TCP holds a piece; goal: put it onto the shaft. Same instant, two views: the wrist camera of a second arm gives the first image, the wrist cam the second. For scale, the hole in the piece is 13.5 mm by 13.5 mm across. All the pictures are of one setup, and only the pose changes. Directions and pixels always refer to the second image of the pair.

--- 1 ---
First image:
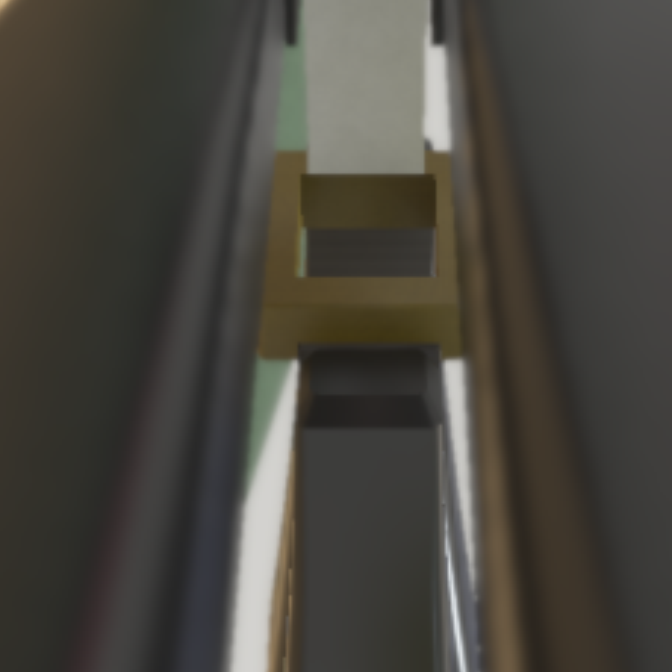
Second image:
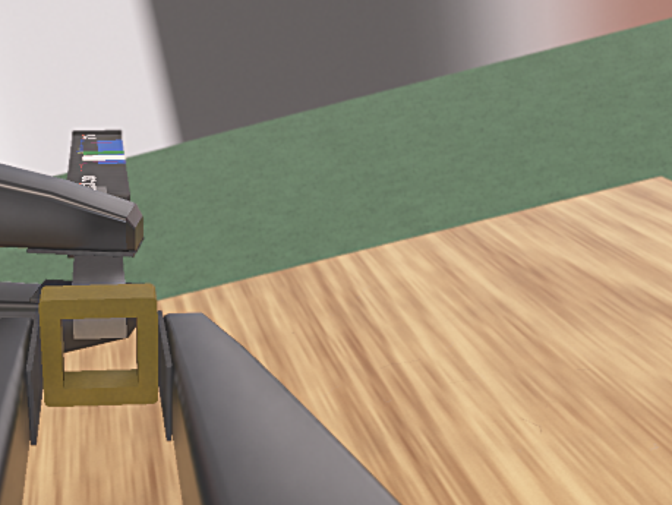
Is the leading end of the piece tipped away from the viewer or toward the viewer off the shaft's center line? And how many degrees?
0°

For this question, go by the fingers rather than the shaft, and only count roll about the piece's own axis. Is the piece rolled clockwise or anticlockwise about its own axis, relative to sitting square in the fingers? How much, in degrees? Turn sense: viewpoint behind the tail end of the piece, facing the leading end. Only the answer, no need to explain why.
0°

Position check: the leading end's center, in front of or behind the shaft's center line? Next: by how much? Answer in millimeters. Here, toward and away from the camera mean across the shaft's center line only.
0.0 mm

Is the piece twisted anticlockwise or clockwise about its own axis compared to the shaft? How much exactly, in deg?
0°
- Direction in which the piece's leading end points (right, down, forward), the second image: [-0.03, -0.39, 0.92]

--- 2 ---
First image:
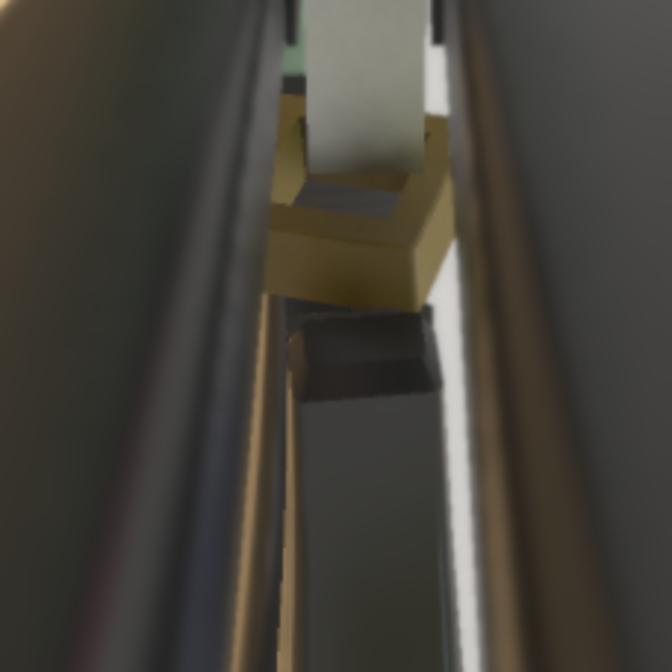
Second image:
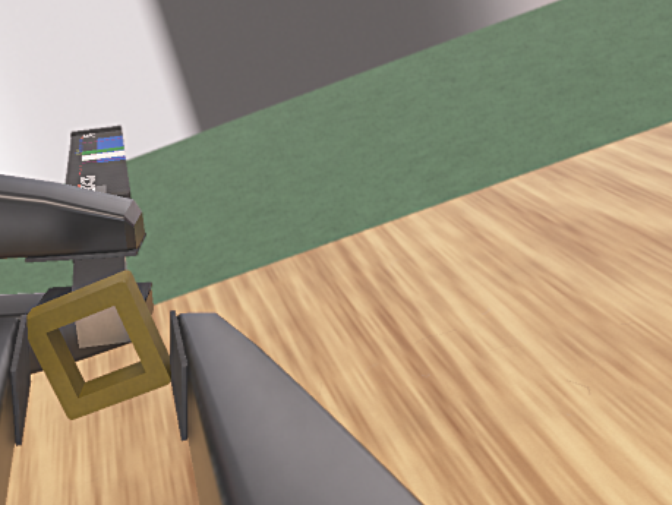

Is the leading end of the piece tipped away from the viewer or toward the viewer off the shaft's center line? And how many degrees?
Away, 3°

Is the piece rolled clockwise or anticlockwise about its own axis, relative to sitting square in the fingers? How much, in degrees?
Anticlockwise, 23°

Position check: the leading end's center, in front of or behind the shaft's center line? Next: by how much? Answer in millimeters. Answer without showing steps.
Behind, 2.4 mm

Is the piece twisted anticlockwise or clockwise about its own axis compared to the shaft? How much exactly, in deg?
Anticlockwise, 18°
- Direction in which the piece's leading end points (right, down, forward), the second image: [0.12, -0.34, 0.93]

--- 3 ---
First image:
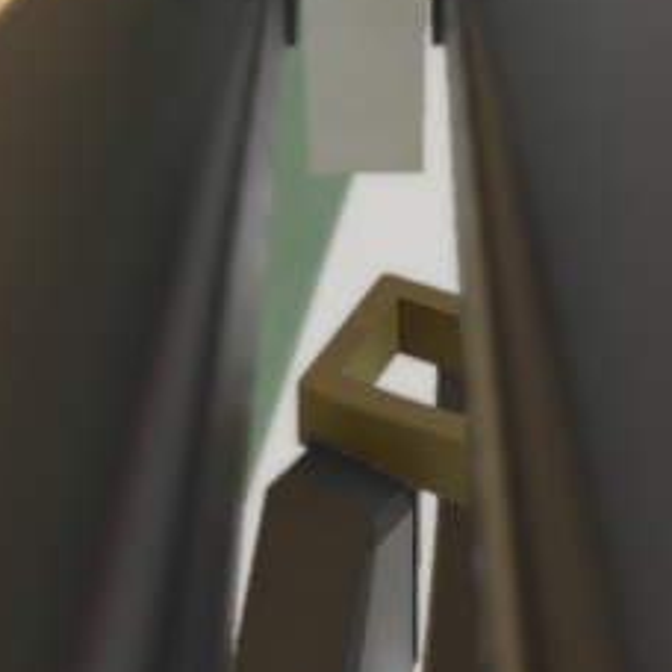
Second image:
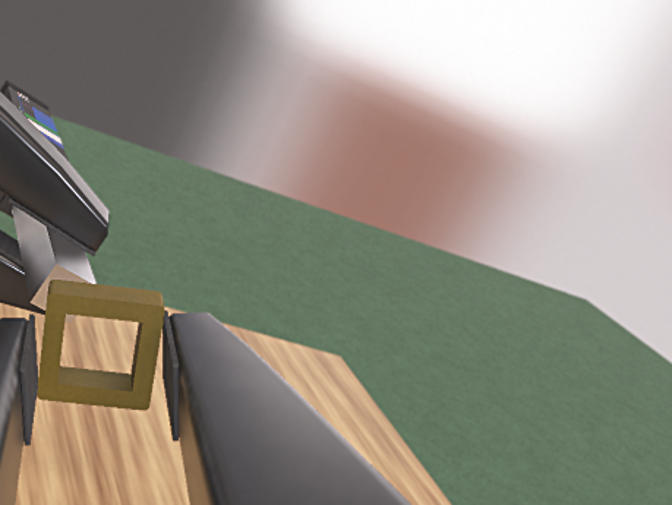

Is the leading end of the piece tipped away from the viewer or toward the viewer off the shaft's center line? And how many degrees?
Away, 7°

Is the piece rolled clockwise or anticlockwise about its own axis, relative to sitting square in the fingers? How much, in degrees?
Clockwise, 9°

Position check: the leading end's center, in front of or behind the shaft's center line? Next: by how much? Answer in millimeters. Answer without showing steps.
In front, 4.4 mm

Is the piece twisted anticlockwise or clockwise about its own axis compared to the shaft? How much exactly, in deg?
Anticlockwise, 26°
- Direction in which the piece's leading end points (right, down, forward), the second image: [-0.03, -0.39, 0.92]
